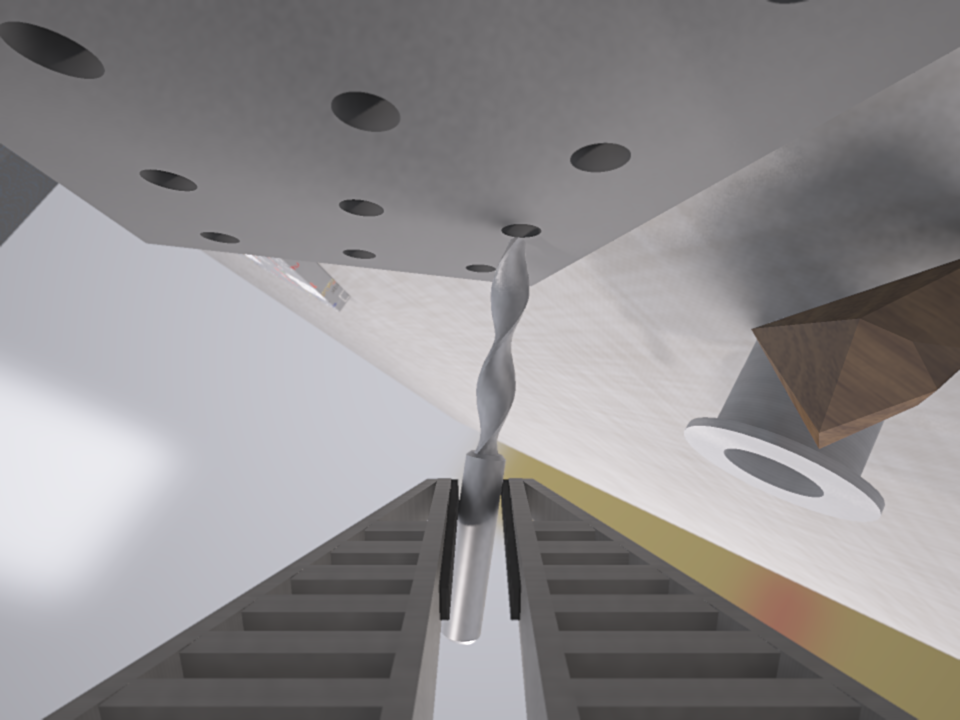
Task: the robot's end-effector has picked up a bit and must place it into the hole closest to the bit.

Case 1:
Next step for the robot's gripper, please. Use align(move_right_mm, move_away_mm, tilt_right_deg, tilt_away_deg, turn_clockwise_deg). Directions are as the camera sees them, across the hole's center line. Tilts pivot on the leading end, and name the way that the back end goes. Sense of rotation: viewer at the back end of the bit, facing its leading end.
align(0.6, 0.1, 6, 1, 0)
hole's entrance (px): [521, 231]
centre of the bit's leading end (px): [517, 244]
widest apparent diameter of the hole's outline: 40 px
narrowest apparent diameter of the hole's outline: 14 px
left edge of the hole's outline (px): [501, 230]
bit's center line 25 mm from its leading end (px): [494, 401]
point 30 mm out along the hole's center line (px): [513, 421]
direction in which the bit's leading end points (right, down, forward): [0.15, -0.99, 0.08]
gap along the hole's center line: 2 mm
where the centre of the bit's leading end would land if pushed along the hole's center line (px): [517, 230]
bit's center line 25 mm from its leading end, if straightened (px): [510, 402]
